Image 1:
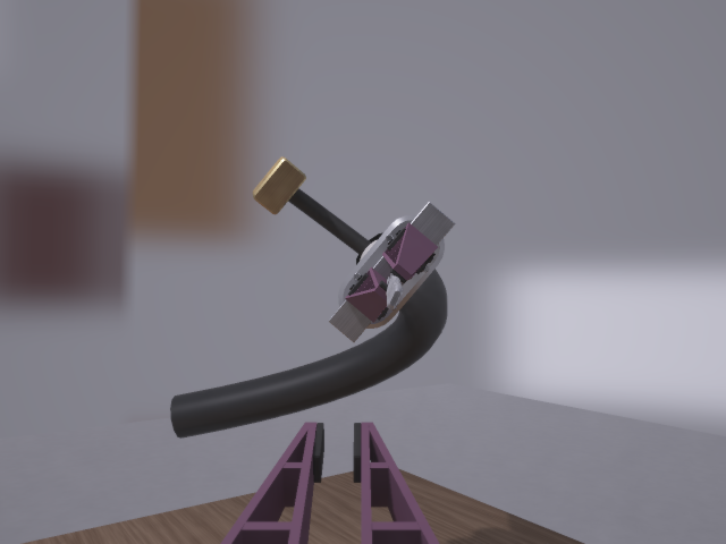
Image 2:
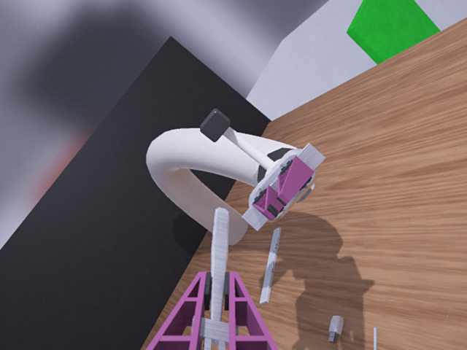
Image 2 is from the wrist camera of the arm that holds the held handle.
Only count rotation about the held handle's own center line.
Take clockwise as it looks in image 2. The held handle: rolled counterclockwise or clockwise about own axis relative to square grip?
clockwise
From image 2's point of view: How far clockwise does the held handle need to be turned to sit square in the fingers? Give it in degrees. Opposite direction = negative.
-16
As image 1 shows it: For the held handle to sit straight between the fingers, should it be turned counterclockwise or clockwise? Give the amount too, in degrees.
clockwise, 16°
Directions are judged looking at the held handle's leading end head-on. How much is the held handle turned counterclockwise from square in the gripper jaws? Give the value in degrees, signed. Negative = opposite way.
16
